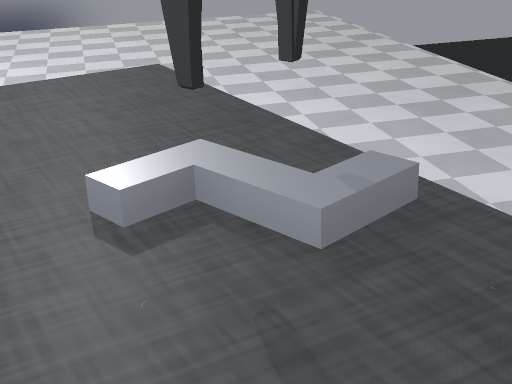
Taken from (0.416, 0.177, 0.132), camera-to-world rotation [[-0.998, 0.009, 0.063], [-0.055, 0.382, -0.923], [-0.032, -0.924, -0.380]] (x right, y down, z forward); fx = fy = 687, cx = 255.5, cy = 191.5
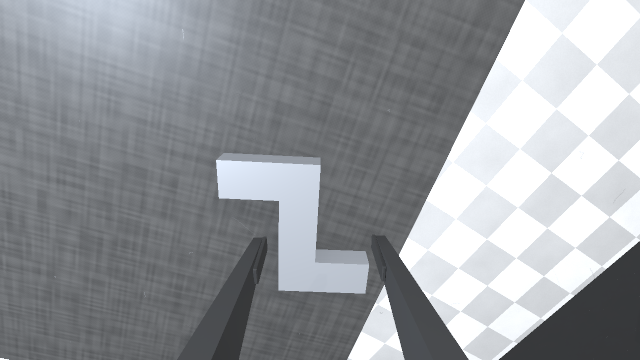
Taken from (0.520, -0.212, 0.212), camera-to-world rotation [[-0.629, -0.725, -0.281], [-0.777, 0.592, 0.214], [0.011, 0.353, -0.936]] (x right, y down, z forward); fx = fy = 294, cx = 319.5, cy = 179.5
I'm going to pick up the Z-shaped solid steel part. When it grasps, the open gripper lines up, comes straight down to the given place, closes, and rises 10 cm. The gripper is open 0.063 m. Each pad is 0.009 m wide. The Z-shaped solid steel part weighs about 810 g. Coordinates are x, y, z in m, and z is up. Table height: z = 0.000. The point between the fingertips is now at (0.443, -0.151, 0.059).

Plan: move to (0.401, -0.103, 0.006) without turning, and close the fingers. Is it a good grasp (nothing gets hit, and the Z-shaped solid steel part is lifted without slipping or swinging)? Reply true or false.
false

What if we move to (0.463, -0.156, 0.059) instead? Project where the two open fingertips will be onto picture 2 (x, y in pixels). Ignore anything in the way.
(249, 215) and (357, 213)

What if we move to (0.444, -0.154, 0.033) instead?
(274, 218) and (366, 217)

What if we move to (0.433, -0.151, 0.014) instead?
(284, 217) and (367, 216)

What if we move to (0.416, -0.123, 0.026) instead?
(270, 262) and (353, 261)
